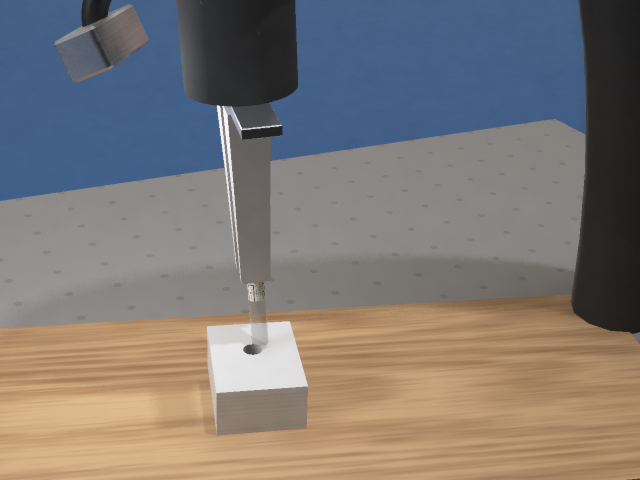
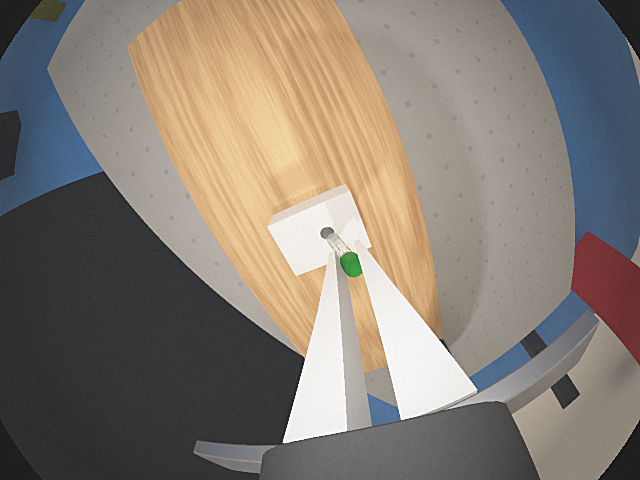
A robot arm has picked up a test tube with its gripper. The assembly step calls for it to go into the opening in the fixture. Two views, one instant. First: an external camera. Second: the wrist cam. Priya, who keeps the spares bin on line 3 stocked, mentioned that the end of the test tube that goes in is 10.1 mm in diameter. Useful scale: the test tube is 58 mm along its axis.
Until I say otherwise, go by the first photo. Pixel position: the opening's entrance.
(252,349)

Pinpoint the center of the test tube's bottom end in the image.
(260,343)

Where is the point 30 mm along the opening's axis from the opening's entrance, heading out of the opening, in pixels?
(253,306)

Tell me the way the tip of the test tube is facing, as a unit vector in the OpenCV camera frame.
[0.06, 0.96, 0.27]

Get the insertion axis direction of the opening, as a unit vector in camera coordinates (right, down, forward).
[-0.03, 0.89, 0.45]

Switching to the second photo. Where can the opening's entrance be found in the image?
(327,233)

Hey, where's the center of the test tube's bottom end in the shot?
(332,238)

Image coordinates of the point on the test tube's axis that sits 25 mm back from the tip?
(340,248)

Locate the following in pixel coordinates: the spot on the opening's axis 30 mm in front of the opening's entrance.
(329,250)

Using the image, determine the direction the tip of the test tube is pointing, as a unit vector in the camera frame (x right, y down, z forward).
[-0.17, -0.30, 0.94]

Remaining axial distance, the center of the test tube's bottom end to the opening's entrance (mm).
2.7 mm

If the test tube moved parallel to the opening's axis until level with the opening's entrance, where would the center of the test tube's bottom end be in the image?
(332,237)

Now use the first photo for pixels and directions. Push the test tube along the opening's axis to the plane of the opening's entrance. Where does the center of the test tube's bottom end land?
(260,346)

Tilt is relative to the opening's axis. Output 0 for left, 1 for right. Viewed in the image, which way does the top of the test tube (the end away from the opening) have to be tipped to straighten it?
1

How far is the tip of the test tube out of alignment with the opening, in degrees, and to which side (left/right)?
5 degrees, right

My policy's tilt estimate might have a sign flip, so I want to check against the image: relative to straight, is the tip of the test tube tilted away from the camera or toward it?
The tip is tilted toward the camera.

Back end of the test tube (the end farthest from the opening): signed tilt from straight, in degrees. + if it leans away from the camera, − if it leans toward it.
11°

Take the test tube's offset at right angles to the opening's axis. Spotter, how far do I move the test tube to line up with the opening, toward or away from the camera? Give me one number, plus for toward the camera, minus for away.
+3.0 mm

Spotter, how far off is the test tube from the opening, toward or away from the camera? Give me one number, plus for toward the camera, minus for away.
-3.0 mm

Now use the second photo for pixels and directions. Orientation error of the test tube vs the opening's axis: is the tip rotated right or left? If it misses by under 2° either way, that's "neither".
Left

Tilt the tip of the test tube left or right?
Right
